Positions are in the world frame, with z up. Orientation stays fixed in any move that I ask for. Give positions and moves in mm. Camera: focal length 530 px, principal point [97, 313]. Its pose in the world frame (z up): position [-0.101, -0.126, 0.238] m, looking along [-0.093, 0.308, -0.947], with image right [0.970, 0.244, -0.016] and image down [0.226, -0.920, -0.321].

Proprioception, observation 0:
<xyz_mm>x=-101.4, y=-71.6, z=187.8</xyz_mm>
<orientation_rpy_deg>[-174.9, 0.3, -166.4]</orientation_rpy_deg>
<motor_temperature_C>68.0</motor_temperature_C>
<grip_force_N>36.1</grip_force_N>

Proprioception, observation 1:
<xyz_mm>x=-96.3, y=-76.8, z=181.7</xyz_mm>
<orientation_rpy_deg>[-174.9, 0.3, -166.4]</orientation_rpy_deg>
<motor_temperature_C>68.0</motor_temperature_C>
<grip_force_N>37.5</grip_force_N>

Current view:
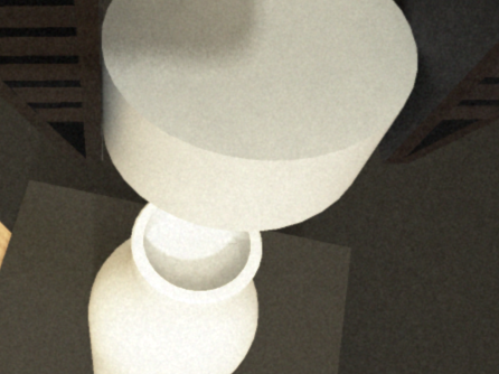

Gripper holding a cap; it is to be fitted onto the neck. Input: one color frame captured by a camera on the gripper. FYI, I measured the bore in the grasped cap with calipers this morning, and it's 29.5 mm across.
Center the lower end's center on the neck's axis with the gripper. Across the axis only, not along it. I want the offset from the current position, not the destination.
x=1.6, y=5.6, z=0.0

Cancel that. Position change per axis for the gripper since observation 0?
x=5.1, y=-5.2, z=-6.1

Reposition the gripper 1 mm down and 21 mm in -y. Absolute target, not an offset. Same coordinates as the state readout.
x=-96.3, y=-97.8, z=180.7
